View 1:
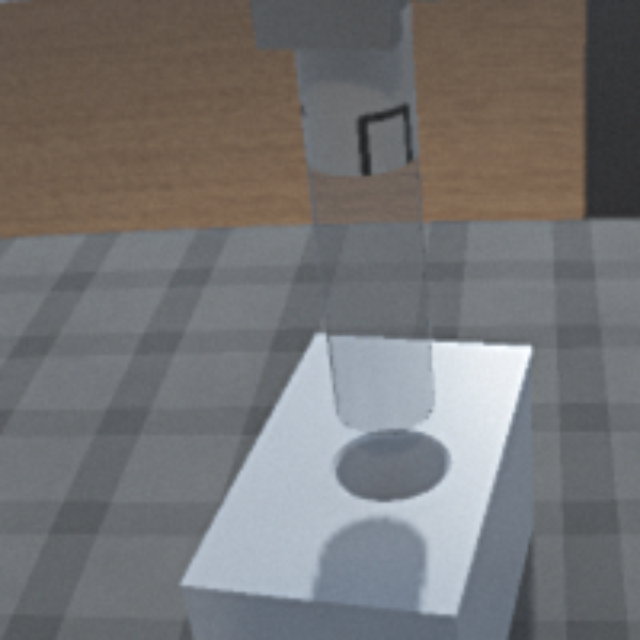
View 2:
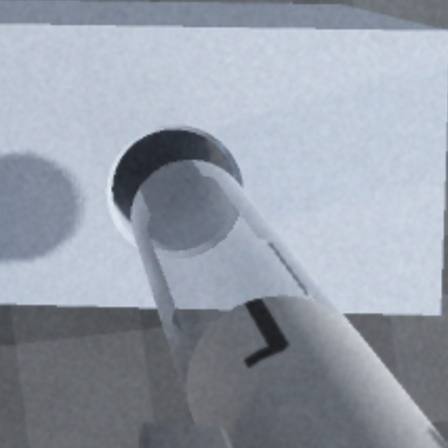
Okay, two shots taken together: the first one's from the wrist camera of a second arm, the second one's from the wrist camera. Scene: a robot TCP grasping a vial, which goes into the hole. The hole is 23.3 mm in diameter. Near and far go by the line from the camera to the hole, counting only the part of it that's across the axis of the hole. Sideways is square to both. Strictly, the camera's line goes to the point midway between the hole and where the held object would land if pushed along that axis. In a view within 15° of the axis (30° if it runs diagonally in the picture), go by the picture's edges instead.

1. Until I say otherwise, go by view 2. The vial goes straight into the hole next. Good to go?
Yes. It's lined up and straight, so guide it straight in.
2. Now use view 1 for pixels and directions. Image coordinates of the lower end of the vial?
(385, 408)
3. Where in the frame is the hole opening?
(391, 464)
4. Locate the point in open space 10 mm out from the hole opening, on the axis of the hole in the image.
(387, 424)
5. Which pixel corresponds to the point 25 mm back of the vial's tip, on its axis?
(375, 301)
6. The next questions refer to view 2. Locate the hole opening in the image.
(174, 192)
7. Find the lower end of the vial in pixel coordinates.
(189, 216)
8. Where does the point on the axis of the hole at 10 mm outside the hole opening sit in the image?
(185, 209)
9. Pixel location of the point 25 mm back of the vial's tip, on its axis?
(220, 274)
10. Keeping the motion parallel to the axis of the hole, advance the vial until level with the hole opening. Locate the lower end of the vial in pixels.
(174, 191)
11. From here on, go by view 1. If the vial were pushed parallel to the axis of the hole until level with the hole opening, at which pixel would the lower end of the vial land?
(390, 464)
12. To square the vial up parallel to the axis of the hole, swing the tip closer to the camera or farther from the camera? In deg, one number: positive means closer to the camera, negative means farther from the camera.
1
